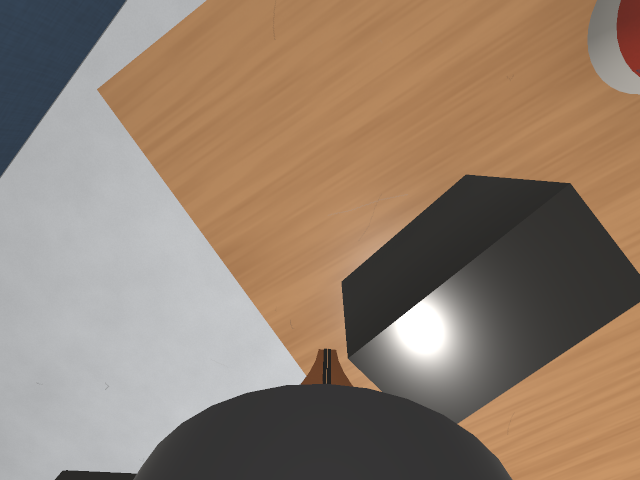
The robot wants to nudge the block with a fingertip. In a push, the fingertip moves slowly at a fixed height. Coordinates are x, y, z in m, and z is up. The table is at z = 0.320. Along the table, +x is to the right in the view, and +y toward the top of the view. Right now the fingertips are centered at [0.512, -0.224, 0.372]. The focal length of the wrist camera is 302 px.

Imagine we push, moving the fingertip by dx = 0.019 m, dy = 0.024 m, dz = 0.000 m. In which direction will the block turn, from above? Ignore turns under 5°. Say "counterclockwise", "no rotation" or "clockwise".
clockwise
